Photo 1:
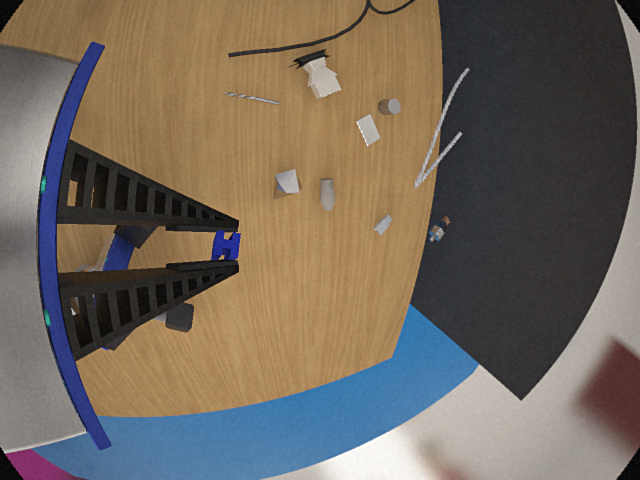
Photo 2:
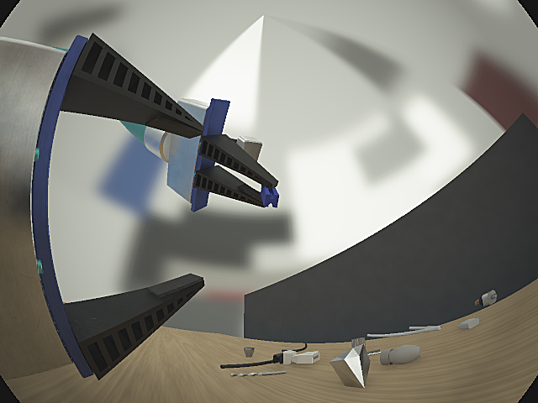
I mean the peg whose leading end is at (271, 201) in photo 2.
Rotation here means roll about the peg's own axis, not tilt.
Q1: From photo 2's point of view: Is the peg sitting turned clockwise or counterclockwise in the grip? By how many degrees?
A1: Counterclockwise, 9°
